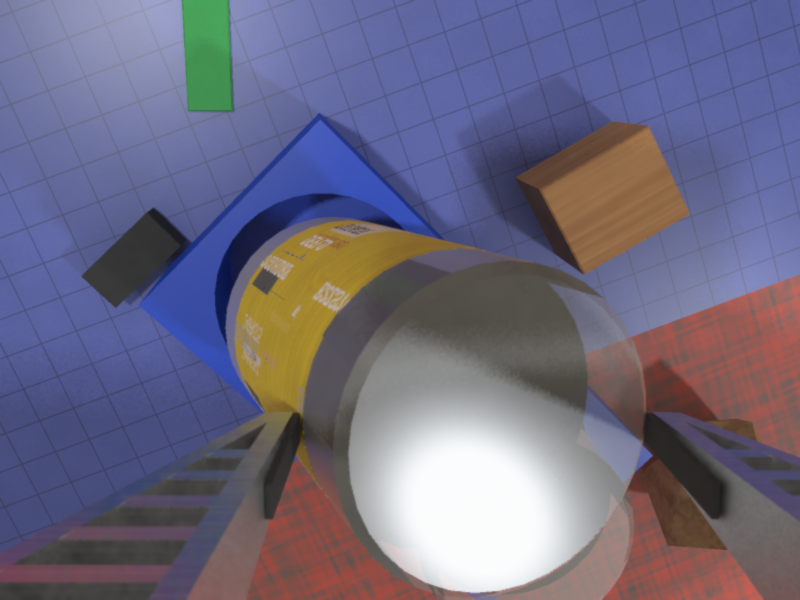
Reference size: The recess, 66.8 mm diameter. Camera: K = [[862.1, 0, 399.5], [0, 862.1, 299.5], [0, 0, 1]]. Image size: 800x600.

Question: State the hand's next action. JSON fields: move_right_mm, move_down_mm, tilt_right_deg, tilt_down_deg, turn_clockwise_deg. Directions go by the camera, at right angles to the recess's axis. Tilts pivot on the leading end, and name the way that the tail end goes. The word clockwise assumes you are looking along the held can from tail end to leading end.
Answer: {"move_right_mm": -1.7, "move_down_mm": -0.4, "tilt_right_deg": -15, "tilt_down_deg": 4, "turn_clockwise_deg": 0}
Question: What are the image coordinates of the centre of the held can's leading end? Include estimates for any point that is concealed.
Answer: (330, 321)
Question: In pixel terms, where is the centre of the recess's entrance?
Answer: (323, 300)
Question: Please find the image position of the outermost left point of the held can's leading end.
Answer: (232, 329)
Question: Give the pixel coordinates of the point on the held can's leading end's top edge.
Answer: (326, 223)
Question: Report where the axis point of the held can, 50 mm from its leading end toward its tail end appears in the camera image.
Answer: (390, 361)
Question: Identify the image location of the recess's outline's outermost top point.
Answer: (321, 193)
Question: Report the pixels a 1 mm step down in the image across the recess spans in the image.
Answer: 3.1
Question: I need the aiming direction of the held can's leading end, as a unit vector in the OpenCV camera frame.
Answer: [-0.35, -0.16, 0.92]
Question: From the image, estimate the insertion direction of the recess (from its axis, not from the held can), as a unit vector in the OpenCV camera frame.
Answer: [-0.10, -0.25, 0.96]
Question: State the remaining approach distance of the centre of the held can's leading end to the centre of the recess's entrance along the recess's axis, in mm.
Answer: Can't tell exactly from nearly end-on: about 4 to 32 mm. A side view would settle it.
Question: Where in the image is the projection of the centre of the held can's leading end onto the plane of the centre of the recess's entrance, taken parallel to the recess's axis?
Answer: (328, 301)
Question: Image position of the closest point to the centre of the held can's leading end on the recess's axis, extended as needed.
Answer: (324, 320)
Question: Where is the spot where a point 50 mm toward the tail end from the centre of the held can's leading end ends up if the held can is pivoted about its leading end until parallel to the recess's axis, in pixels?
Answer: (334, 380)
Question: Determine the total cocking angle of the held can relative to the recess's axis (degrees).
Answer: 15.7°
